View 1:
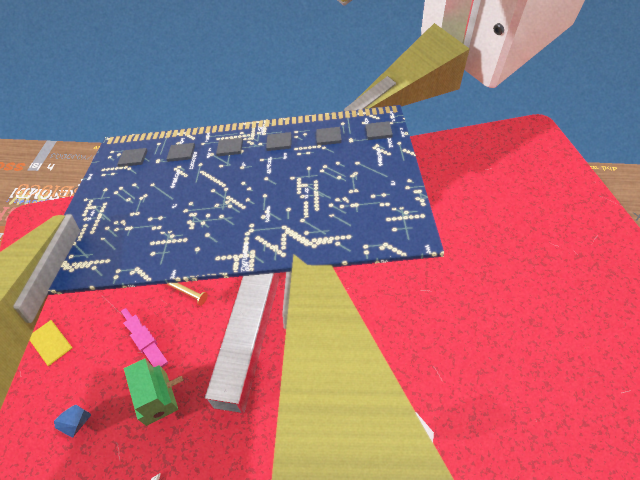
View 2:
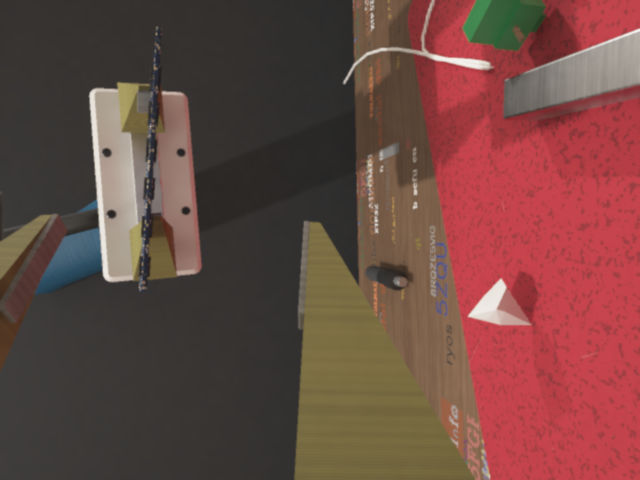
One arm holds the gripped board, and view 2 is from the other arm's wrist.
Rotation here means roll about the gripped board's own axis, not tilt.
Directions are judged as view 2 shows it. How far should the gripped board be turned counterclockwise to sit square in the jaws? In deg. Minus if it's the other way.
7
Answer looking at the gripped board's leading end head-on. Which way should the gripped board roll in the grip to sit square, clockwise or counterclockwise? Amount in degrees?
Counterclockwise, 7°
